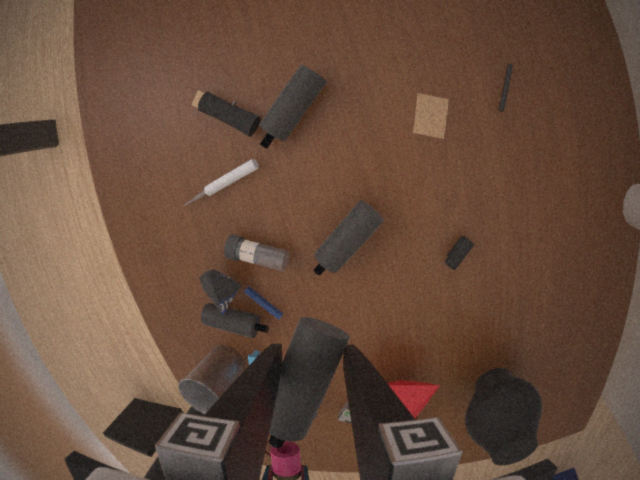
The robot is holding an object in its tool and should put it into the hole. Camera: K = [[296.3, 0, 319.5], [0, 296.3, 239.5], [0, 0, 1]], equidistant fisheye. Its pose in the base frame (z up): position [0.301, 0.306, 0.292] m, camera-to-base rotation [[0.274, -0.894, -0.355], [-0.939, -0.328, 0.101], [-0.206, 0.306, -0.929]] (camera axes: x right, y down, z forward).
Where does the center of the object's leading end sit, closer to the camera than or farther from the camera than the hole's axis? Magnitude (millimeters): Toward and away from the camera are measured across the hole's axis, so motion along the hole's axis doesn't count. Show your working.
Tip at (275, 443), hole at (285, 449)
Gap along the axis ≈ 5.9 mm
Pushed straight in, it lands at (276, 450)
Its miss has a component of 0.9 px closer to the camera
Scale that way ≈ 0.86 px/mm
Offset = 0.9 / 0.86 = 1.0 mm
Answer: closer, 1.0 mm
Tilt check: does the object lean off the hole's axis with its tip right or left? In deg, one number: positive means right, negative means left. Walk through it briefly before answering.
Tip at (275, 443)
50 mm back along its center line: (301, 383)
If it were straight, that would be at (269, 376)
The difference has a component of 31.9 px right
At about 1.7 px/mm, that's 31.9 / 1.7 = 18.8 mm
Its rear end leans asin(18.8 / 50) = 22° that way, so its tip points left
Answer: -22
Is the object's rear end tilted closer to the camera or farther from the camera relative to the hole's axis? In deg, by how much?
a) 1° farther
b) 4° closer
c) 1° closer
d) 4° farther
b
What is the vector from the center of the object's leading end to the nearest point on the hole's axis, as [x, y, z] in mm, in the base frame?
[0.8, -5.1, -3.1]
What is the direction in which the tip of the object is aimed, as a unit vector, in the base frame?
[-0.91, 0.03, 0.40]
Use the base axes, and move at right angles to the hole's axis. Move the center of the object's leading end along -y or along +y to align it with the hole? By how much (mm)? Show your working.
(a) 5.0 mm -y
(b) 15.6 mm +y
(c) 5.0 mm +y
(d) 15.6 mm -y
Move right ≈ 5.9 mm, along [0.22, -0.90, -0.37]
Move farther from the camera ≈ 1.1 mm, along [-0.45, 0.24, -0.86]
y: 5.9 × -0.9 + 1.1 × 0.24 = -5.0 mm
Answer: a
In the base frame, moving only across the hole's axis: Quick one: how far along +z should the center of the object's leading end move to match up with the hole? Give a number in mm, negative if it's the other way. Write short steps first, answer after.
Move right ≈ 5.9 mm, along [0.22, -0.90, -0.37]
Move farther from the camera ≈ 1.1 mm, along [-0.45, 0.24, -0.86]
z: 5.9 × -0.37 + 1.1 × -0.86 = -3.1 mm
Answer: -3.1
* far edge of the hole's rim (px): (284, 444)
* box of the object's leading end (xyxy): [268, 439, 282, 448]
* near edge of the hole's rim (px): (285, 453)
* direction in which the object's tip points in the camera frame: [-0.36, 0.93, -0.05]
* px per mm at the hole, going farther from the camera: 0.9
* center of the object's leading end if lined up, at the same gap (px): (284, 442)
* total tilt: 22°
